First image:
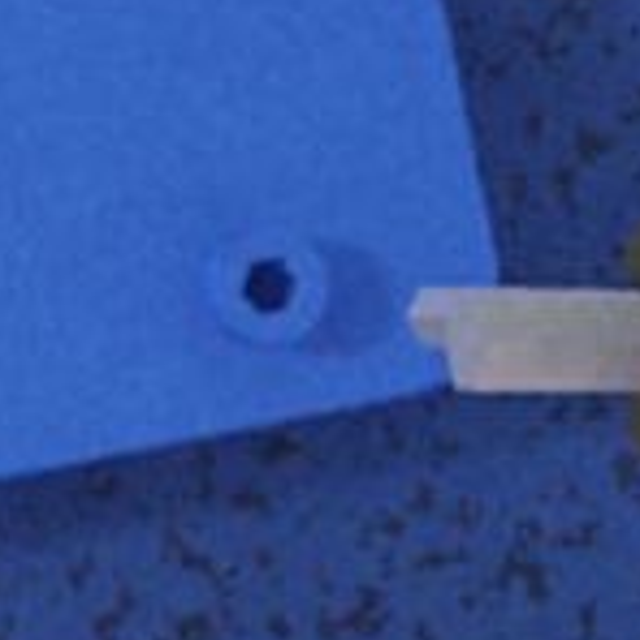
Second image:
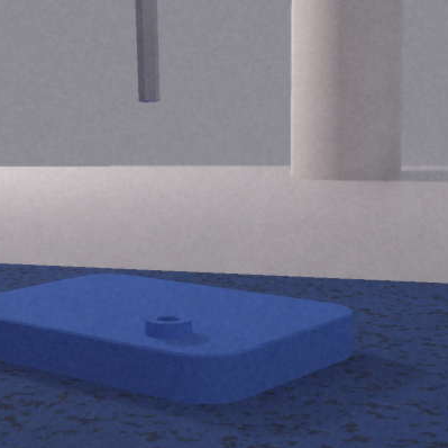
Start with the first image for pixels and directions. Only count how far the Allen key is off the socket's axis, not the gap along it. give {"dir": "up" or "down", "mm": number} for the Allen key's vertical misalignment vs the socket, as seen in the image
{"dir": "down", "mm": 3}
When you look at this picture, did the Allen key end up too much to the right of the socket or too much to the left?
left
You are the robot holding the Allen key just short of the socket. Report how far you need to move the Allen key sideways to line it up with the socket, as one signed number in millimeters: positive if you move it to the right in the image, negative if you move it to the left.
+1 mm
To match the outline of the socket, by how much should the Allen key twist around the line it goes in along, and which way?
Anticlockwise, 11°.
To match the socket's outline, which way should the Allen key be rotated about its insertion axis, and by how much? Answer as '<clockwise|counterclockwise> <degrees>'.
counterclockwise 11
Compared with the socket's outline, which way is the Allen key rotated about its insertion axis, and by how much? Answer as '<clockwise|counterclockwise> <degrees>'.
clockwise 11
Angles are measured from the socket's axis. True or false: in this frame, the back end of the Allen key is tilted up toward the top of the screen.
False
